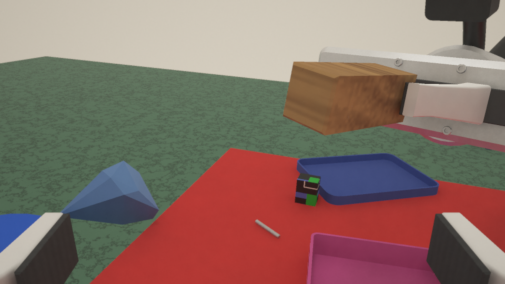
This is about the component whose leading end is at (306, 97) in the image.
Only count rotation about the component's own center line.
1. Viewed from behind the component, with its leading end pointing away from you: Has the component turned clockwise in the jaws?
No

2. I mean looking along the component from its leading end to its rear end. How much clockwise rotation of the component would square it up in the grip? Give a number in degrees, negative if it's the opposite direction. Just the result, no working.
-7

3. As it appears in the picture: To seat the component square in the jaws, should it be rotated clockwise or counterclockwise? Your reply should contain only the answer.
Counterclockwise

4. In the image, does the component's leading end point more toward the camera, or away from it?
Toward
